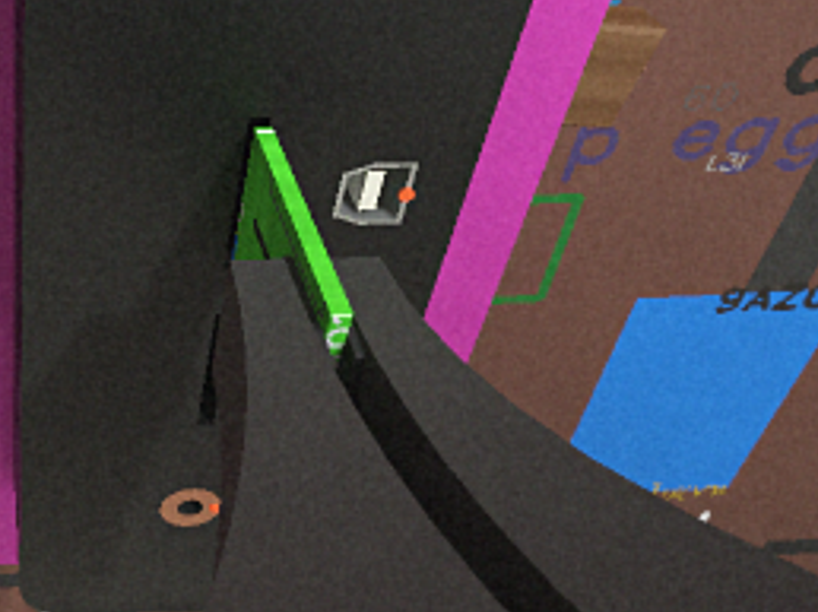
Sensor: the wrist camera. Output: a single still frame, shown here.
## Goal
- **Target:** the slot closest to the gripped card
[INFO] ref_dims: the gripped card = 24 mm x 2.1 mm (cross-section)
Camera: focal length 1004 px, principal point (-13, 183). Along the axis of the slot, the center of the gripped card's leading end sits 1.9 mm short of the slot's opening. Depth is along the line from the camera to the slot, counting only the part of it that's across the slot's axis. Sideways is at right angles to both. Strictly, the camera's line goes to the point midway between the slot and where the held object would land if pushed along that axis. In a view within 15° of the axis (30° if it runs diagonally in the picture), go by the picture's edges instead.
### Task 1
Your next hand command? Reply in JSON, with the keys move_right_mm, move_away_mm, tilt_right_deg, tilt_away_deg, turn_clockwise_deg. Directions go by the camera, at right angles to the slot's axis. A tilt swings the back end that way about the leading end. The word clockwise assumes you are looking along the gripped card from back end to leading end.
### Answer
{"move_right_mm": 0.0, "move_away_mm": 0.0, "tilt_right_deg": 0, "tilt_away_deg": 0, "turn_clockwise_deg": 0}

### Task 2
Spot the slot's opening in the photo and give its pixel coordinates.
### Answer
(245, 197)

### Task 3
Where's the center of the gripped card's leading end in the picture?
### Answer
(249, 206)

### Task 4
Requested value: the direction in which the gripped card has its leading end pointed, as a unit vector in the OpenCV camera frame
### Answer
[-0.02, -0.60, 0.80]

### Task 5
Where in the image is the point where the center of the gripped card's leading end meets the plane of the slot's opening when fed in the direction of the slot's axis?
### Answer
(245, 197)

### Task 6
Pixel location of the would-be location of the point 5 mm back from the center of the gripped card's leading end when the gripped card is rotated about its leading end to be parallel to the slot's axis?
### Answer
(258, 231)

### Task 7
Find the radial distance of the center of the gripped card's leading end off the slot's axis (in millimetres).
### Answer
0.0 mm
